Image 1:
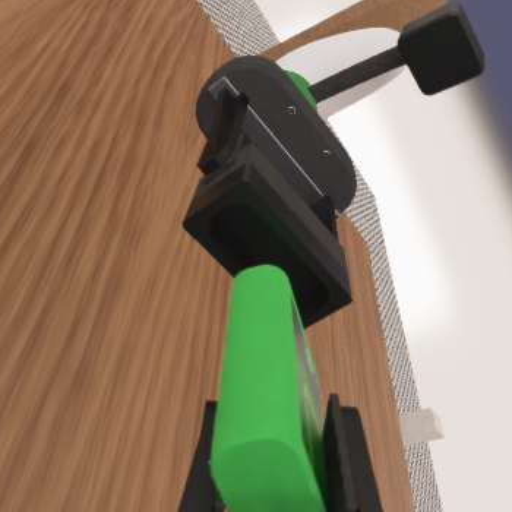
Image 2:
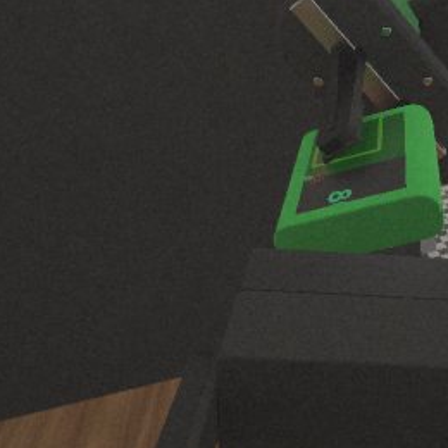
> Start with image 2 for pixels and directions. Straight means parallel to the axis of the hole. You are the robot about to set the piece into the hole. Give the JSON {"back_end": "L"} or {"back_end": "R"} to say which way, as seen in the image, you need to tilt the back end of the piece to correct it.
{"back_end": "L"}

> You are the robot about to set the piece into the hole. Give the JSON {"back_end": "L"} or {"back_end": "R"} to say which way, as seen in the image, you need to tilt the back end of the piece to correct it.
{"back_end": "L"}

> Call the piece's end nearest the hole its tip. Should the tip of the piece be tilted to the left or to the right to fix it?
The tip should be tilted to the right.

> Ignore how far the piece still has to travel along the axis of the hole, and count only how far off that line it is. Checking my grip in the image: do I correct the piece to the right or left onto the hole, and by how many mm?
Right, 6.5 mm

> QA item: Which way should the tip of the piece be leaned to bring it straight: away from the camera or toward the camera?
The tip should be leaned 5° toward the camera.
